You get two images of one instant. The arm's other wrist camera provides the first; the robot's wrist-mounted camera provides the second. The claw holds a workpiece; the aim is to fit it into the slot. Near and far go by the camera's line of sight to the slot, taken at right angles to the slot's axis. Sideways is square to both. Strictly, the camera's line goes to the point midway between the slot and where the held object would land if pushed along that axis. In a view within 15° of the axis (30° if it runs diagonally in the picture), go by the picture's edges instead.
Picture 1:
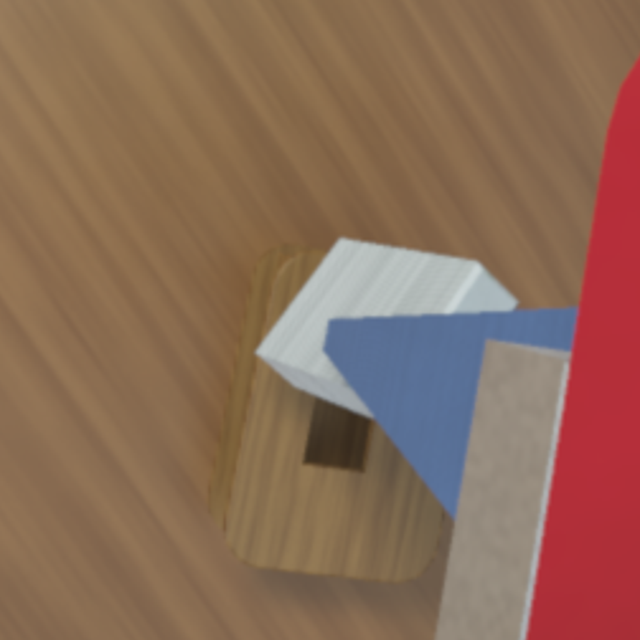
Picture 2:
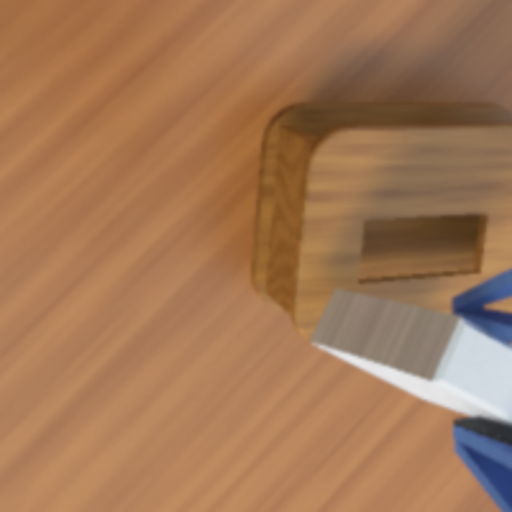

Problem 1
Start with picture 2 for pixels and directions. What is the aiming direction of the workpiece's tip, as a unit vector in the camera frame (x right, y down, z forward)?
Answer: [-0.52, 0.02, 0.86]
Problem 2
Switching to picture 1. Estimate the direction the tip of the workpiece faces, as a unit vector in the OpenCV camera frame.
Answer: [-0.52, 0.02, 0.86]
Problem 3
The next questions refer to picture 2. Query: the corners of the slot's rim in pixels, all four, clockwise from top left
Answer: [364, 219], [488, 213], [480, 273], [357, 284]
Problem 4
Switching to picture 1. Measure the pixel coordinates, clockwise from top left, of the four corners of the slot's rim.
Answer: [330, 318], [392, 329], [365, 473], [301, 464]
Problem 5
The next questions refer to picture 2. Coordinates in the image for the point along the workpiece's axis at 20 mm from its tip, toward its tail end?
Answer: [441, 362]
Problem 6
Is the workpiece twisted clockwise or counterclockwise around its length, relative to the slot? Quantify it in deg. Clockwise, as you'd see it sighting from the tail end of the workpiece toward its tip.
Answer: 29 deg clockwise
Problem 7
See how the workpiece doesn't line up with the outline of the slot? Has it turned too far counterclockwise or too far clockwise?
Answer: clockwise
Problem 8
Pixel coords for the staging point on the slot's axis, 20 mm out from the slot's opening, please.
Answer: [489, 288]
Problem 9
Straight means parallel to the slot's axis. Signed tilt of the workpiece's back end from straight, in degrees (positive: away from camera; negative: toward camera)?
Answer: -9°
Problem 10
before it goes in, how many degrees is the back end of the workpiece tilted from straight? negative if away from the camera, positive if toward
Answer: +9°
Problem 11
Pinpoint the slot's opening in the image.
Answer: [424, 247]
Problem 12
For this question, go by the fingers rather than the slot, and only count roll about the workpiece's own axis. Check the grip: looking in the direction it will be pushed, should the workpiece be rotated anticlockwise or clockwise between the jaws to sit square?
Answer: It should be rotated anticlockwise between the jaws.
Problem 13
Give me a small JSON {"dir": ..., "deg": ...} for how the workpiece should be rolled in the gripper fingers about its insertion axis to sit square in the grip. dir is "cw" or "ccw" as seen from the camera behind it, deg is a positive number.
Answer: {"dir": "ccw", "deg": 29}
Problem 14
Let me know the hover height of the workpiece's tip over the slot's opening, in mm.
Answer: 11.0
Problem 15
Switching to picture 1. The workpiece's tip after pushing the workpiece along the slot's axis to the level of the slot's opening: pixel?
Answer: [299, 303]
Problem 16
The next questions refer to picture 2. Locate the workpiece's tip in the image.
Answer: [376, 343]
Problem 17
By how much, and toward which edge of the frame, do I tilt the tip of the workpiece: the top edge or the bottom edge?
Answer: 11° toward the top edge
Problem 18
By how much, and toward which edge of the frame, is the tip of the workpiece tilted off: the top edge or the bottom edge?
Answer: 11° toward the bottom edge
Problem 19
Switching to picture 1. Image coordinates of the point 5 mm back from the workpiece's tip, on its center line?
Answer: [331, 315]
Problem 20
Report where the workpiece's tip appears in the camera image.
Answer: [315, 311]
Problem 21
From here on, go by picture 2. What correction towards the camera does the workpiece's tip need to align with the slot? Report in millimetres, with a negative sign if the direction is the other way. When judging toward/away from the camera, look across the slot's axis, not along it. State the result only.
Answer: -4.9
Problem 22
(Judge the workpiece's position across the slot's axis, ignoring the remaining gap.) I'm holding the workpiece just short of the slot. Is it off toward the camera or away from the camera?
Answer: It's off toward the camera.
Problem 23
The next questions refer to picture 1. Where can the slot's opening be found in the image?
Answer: [347, 396]
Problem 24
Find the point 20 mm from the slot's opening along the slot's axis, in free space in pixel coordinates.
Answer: [383, 420]
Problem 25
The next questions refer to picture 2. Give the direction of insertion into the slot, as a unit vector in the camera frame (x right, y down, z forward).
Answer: [-0.52, -0.22, 0.82]
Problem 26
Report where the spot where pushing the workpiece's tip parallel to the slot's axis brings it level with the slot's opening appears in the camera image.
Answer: [345, 317]
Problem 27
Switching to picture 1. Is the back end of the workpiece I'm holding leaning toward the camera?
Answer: No.
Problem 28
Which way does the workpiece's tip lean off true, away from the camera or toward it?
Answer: Toward
